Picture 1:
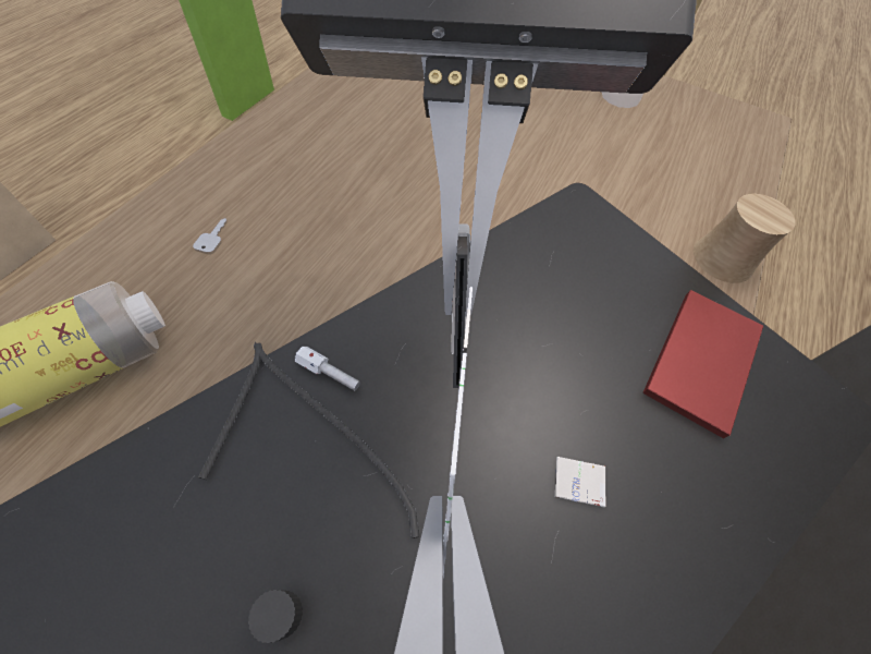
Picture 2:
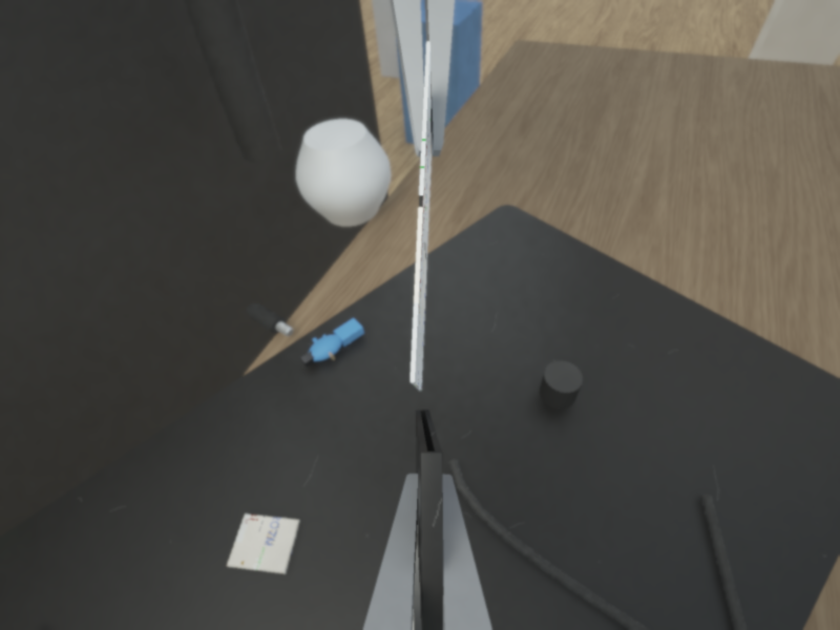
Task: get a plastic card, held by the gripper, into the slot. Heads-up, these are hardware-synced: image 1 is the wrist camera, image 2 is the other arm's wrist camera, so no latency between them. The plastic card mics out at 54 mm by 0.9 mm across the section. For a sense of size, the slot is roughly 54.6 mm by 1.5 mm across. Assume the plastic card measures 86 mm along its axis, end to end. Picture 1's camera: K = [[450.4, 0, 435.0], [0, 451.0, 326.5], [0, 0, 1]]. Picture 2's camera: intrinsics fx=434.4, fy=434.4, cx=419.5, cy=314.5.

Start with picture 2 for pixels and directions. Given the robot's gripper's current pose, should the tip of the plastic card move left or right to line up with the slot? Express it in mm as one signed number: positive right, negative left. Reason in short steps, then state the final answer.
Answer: Tip at (417, 387), slot at (425, 425)
Gap along the axis ≈ 9.2 mm
Pushed straight in, it lands at (417, 421)
Its miss has a component of 8.4 px left
Scale that way ≈ 3.76 px/mm
Offset = 8.4 / 3.76 = 2.2 mm
So: 2.2
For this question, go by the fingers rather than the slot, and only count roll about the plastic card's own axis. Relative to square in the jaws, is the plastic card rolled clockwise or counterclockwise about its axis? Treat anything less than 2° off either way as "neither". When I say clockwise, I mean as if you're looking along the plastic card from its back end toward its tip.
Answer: clockwise
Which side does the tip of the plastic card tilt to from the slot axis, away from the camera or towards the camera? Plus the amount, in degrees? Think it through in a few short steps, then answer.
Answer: If it were straight, the plastic card would be seen about 85° from end-on
It's seen about 92° from end-on
Its back end leans 92 - 85 = 7° away from the camera, so its tip points towards the camera
So: towards, 7°
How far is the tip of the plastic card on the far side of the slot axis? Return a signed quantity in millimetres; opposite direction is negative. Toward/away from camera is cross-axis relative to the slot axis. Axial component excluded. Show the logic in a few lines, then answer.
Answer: Picture 2: tip at (417, 387), slot at (425, 425)
Picture 1: tip at (464, 350), slot at (459, 325)
Let g be the gap along the axis, d the offset away from picture 2's camera, and s the offset to the right in picture 2
s ≈ -2.2 mm
In picture 2 it looks 10.2 mm out along the axis: 0.98 g + 0.18 d = 10.2
In picture 1 it looks 9.6 mm out along the axis: 0.38 g + 0.93 d - 0.04 s = 9.6
Solving: g = 9.2 mm, d = 6.5 mm
So: 6.5
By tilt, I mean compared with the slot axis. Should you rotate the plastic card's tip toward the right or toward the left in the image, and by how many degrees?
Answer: Toward the right, 3°
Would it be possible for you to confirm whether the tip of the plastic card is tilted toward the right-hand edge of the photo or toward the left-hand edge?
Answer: It is tilted toward the left-hand edge.
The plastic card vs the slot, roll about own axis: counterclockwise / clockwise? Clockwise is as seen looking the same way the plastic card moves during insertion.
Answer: clockwise
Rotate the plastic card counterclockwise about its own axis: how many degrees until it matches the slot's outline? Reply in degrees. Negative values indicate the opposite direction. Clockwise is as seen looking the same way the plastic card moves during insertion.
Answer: 3
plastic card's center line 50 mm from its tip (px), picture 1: (455, 443)
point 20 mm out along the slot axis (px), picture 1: (459, 346)
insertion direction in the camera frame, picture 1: [0.05, -0.38, 0.92]
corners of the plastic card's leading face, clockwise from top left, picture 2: (410, 382), (414, 383), (421, 390), (418, 390)
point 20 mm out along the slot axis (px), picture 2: (425, 348)
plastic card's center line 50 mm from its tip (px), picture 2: (424, 217)
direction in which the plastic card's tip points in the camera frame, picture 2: [-0.04, 0.98, -0.20]
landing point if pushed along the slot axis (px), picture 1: (464, 340)
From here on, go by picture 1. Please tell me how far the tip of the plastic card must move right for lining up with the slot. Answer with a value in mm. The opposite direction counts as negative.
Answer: -1.8
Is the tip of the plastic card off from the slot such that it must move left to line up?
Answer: yes
